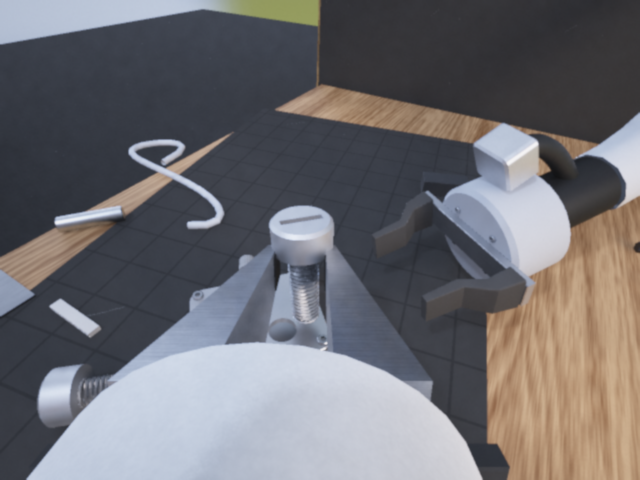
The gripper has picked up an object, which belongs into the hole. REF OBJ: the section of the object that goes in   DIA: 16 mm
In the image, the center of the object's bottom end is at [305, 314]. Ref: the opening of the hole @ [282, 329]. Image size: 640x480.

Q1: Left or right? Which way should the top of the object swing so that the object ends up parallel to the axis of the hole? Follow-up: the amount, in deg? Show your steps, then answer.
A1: Lower end at [305, 314]
50 mm back along its center line: [302, 241]
If it were straight, that would be at [306, 249]
The difference has a component of 3.4 px left
At about 2.06 px/mm, that's 3.4 / 2.06 = 1.7 mm
Its top leans asin(1.7 / 50) = 2° that way, so its lower end points right
Answer: Right, 2°

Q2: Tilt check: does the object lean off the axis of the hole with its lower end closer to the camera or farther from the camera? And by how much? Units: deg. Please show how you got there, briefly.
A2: Lower end at [305, 314]
50 mm back along its center line: [302, 241]
If it were straight, that would be at [306, 249]
The difference has a component of 8.4 px farther from the camera
At about 1.36 px/mm, that's 8.4 / 1.36 = 6.2 mm
Its top leans asin(6.2 / 50) = 7° that way, so its lower end points closer to the camera
Answer: Closer, 7°

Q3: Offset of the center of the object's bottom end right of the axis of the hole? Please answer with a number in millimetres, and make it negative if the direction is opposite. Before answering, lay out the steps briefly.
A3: Lower end at [305, 314], hole at [282, 329]
Gap along the axis ≈ 10.0 mm
Pushed straight in, it lands at [305, 324]
Its miss has a component of 23.3 px right
Scale that way ≈ 1.72 px/mm
Offset = 23.3 / 1.72 = 13.5 mm
Answer: 13.5

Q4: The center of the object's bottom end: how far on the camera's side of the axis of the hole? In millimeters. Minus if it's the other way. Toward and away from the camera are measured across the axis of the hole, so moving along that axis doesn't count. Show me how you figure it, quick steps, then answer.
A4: Lower end at [305, 314], hole at [282, 329]
Gap along the axis ≈ 10.0 mm
Pushed straight in, it lands at [305, 324]
Its miss has a component of 3.8 px farther from the camera
Scale that way ≈ 1.43 px/mm
Offset = 3.8 / 1.43 = 2.7 mm
Answer: -2.7
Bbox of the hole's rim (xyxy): [268, 318, 296, 342]
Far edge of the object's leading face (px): [305, 305]
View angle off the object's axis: 45°
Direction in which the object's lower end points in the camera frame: [0.01, 0.83, 0.55]
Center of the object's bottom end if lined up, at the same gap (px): [281, 319]
